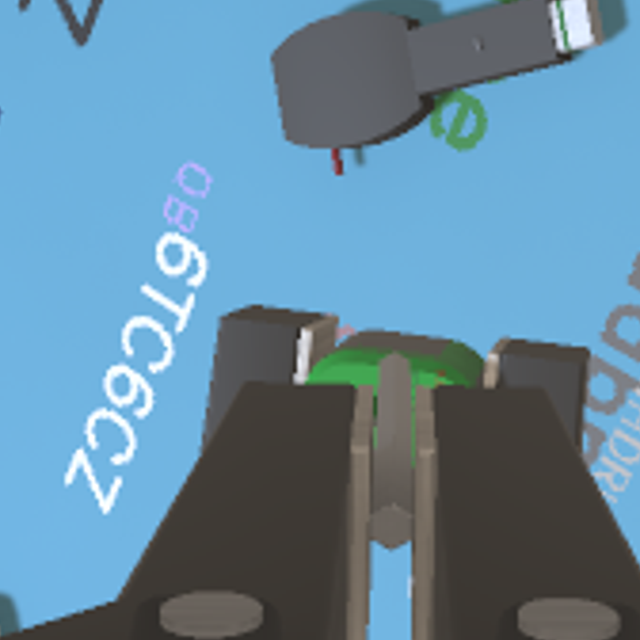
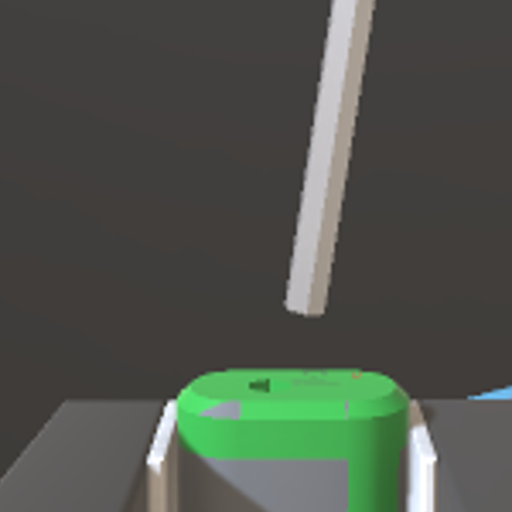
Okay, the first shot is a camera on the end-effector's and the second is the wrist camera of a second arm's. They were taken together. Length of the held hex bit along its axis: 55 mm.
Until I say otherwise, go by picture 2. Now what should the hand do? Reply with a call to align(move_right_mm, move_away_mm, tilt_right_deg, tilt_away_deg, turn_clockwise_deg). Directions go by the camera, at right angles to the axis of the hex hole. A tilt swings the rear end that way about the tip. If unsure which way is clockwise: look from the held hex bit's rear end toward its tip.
align(-2.9, -5.9, -9, 1, 5)
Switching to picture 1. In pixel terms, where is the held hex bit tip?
(394, 368)
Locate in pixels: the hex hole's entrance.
(369, 410)
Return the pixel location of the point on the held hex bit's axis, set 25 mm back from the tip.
(393, 427)
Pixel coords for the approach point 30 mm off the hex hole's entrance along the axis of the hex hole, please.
(315, 476)
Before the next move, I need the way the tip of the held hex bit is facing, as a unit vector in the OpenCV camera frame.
[-0.01, -0.15, 0.99]
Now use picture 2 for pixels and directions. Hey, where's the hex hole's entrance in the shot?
(269, 385)
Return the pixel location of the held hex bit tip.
(304, 310)
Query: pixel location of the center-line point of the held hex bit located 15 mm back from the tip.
(331, 139)
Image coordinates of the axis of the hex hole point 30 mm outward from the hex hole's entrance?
(268, 20)
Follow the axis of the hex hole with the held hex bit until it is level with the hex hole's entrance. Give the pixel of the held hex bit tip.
(304, 367)
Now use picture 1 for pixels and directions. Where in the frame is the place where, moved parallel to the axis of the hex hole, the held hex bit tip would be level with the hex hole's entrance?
(401, 360)
